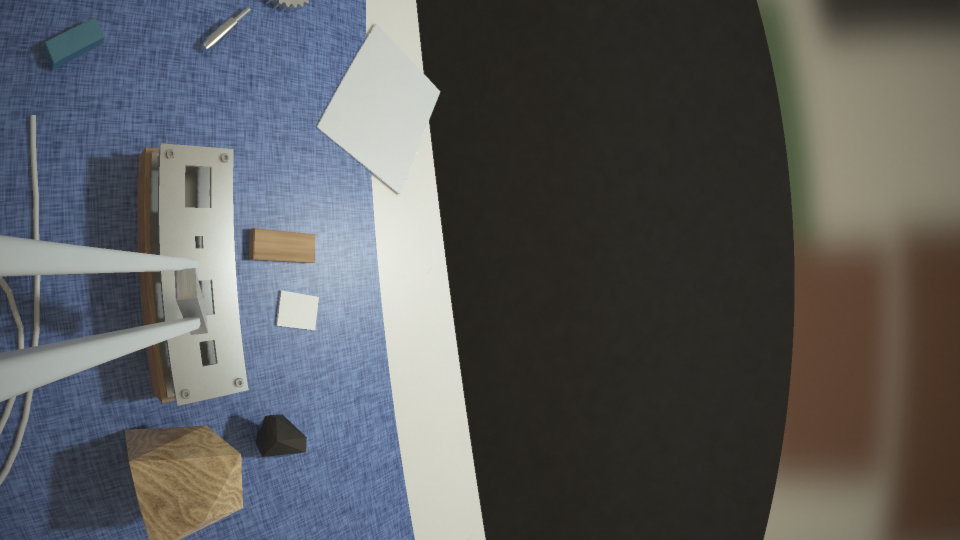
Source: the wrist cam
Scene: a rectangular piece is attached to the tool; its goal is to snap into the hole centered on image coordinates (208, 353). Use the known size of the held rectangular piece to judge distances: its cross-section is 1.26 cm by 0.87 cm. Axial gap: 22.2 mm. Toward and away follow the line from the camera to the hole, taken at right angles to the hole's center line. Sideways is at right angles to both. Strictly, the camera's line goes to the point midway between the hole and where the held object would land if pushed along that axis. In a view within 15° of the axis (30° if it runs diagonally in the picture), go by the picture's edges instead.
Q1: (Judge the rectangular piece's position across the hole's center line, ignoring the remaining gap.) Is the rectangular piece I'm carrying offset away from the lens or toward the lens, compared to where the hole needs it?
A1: It's offset toward the lens.

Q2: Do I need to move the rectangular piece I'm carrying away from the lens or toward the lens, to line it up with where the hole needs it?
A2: I need to move it away from the lens.

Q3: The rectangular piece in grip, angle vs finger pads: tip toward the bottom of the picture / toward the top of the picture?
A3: down

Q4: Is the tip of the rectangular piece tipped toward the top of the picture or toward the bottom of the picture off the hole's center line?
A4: down

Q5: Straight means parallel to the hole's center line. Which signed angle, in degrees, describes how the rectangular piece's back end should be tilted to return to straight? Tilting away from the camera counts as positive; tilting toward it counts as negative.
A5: +32°

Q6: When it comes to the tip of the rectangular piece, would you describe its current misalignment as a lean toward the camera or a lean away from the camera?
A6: Away

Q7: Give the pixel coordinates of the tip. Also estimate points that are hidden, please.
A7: (198, 321)

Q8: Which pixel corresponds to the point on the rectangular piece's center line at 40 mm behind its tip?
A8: (186, 287)

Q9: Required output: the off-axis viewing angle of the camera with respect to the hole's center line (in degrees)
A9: 21°

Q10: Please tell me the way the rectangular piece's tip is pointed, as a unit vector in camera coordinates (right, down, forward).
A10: [-0.43, 0.45, 0.79]

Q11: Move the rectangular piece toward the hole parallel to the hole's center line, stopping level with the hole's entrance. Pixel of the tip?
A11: (185, 318)

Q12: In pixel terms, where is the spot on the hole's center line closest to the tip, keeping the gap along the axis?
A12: (223, 359)

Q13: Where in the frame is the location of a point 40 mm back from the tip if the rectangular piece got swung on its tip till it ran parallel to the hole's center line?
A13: (229, 329)
